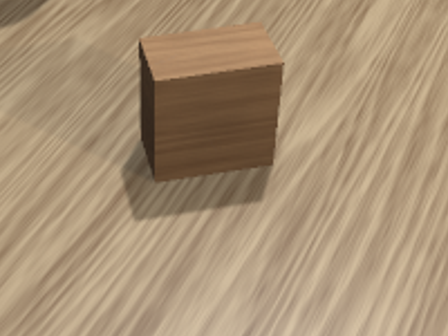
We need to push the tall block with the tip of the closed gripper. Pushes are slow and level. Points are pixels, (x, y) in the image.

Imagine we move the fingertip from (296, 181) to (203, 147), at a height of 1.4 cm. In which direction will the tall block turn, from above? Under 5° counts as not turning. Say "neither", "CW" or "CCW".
CW
